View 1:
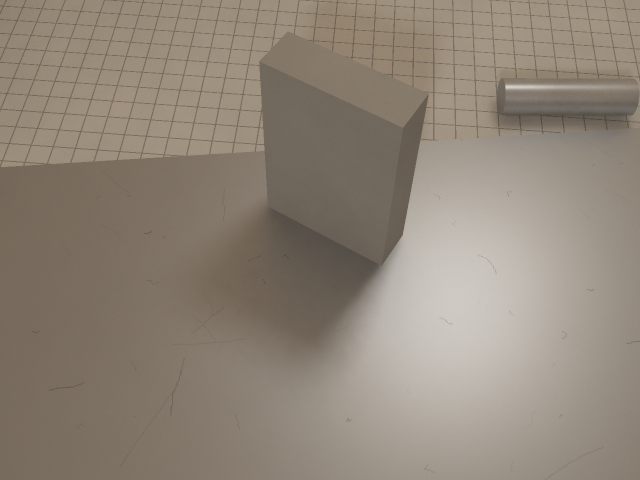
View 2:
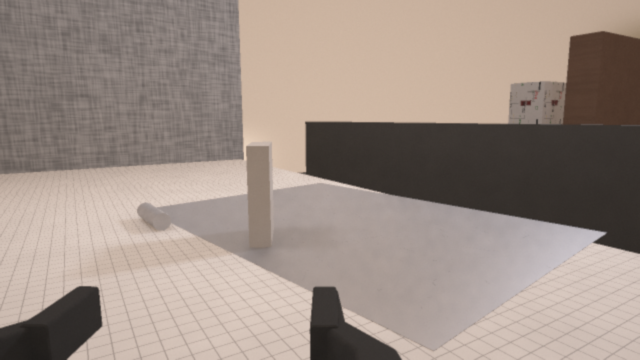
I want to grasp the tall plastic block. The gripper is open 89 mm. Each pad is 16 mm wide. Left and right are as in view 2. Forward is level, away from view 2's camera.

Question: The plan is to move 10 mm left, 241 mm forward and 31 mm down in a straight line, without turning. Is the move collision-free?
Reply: No
